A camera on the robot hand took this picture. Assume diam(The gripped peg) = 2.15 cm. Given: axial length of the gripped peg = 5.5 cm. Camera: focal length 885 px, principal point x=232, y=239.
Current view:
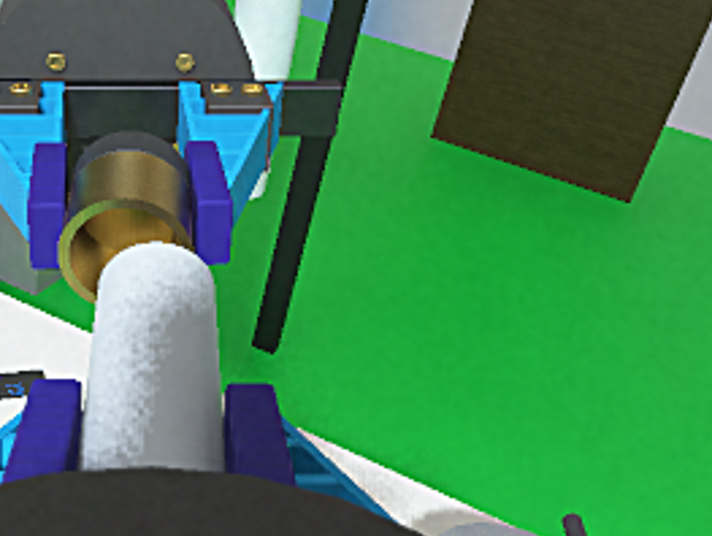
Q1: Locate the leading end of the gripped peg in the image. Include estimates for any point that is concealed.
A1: x=157, y=285
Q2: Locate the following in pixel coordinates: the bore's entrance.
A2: x=125, y=257
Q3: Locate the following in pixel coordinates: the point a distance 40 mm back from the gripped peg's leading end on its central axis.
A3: x=152, y=445
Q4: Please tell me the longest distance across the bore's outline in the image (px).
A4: 113 px
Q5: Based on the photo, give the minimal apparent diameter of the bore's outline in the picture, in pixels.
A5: 94 px
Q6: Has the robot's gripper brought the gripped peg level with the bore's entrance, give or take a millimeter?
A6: no
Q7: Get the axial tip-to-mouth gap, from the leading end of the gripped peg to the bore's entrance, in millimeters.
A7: 9 mm
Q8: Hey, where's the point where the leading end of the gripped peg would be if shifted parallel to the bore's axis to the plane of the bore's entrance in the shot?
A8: x=157, y=258
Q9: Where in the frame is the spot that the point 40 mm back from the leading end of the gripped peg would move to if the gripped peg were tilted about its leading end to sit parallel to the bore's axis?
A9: x=152, y=438
